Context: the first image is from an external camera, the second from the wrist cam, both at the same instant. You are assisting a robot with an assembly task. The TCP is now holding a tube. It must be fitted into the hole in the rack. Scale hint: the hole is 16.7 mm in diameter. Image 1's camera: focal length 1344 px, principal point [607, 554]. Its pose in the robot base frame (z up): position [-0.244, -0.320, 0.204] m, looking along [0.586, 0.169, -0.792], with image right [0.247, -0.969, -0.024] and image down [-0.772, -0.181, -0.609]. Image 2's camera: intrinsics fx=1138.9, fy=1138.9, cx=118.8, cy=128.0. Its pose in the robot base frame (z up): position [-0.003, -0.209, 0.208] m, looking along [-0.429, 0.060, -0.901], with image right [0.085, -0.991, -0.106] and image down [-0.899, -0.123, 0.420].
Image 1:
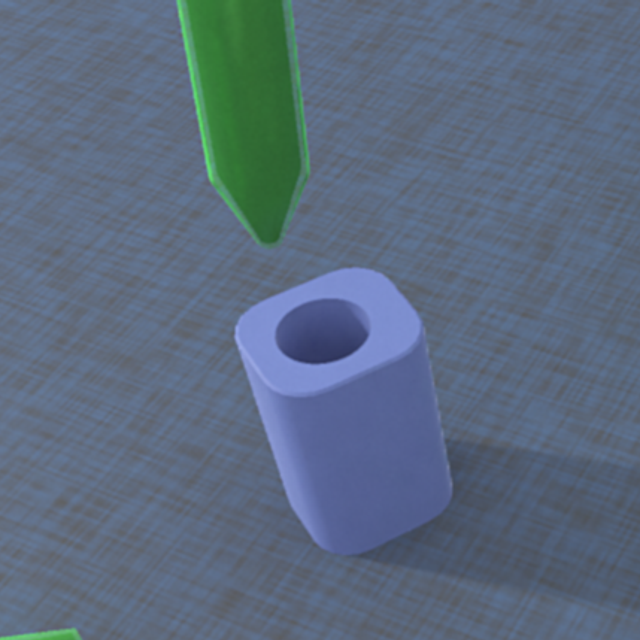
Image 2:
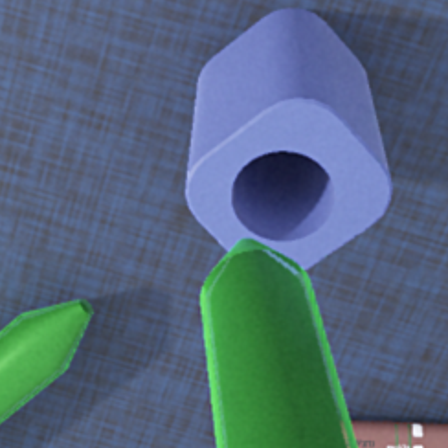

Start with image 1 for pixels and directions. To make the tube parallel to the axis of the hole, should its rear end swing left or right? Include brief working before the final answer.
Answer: Tip at [269, 241]
30 mm back along its center line: [245, 77]
If it were straight, that would be at [224, 77]
The difference has a component of 21.2 px right
At about 6.97 px/mm, that's 21.2 / 6.97 = 3.0 mm
Its rear end leans asin(3.0 / 30) = 6° that way, so its tip points left
Answer: Left
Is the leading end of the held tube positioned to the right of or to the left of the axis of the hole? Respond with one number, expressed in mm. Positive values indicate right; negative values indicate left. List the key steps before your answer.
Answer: Tip at [269, 241], hole at [323, 330]
Gap along the axis ≈ 18.2 mm
Pushed straight in, it lands at [293, 324]
Its miss has a component of 27.1 px left
Scale that way ≈ 5.84 px/mm
Offset = 27.1 / 5.84 = 4.6 mm
Answer: -4.6
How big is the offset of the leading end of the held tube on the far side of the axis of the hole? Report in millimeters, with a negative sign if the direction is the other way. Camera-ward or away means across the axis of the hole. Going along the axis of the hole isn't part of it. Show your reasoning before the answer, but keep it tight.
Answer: Image 1: tip at [269, 241], hole at [323, 330]
Image 2: tip at [247, 248], hole at [282, 197]
Let g be the gap along the axis, d the offset away from image 1's camera, and s the offset to the right in image 1
s ≈ -4.6 mm
In image 1 it looks 15.8 mm out along the axis: 0.75 g + 0.66 d + 0.01 s = 15.8
In image 2 it looks 7.4 mm out along the axis: 0.47 g - 0.82 d - 0.32 s = 7.4
Solving: g = 18.3 mm, d = 3.2 mm
Answer: 3.2
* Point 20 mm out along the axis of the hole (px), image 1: [299, 238]
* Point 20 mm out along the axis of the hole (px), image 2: [285, 262]
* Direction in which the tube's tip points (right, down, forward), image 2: [0.00, -0.40, 0.92]
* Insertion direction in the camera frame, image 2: [0.11, -0.42, 0.90]
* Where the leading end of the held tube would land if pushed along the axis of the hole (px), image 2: [247, 190]
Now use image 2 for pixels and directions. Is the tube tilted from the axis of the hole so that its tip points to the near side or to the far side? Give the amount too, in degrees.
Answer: 1° to the far side
